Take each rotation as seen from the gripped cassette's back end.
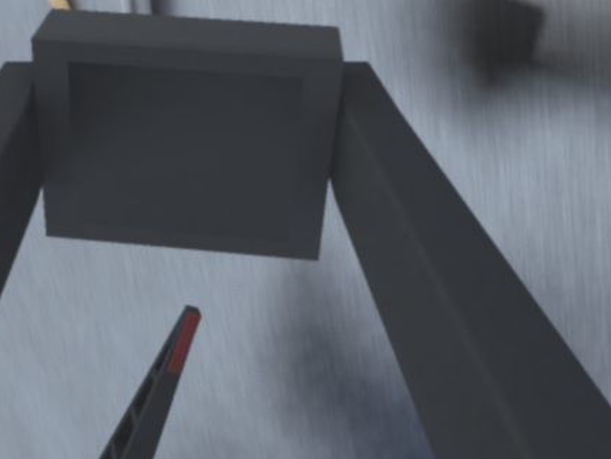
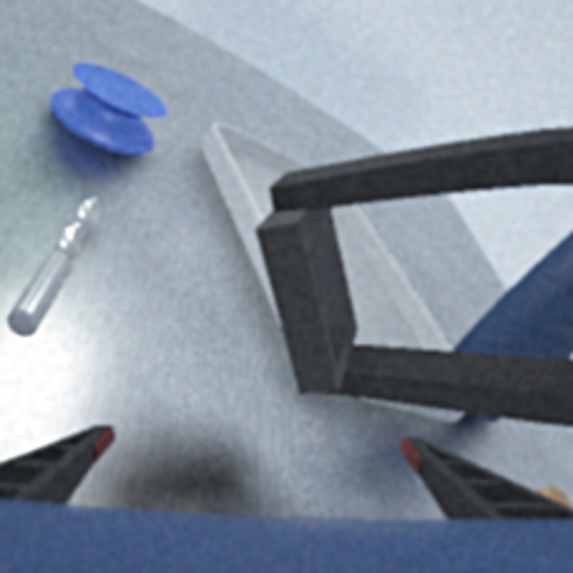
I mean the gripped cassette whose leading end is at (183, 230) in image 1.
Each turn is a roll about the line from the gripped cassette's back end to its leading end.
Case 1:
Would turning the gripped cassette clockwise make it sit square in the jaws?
no
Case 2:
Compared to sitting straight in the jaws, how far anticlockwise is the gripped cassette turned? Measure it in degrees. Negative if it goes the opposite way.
-6.3
